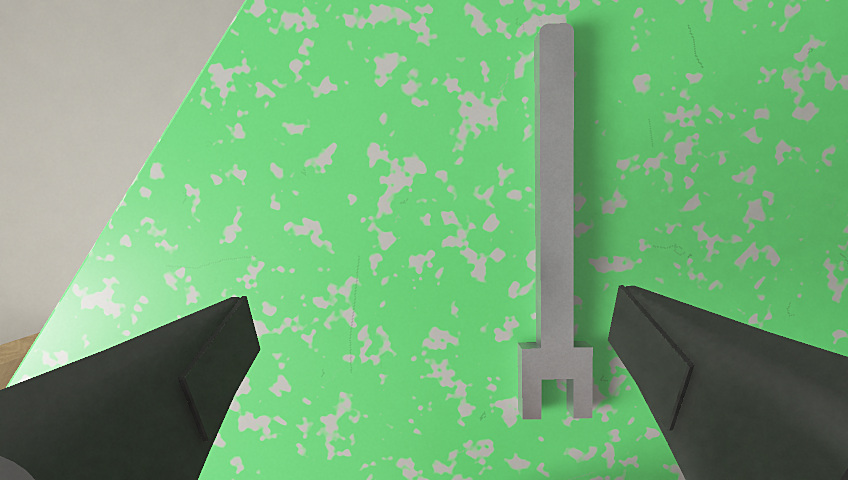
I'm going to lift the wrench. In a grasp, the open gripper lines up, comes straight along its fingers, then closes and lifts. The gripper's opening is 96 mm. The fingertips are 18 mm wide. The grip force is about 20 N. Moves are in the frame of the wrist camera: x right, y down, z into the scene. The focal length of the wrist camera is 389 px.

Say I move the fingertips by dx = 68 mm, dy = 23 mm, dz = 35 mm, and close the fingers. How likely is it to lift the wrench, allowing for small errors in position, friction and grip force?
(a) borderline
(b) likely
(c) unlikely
c
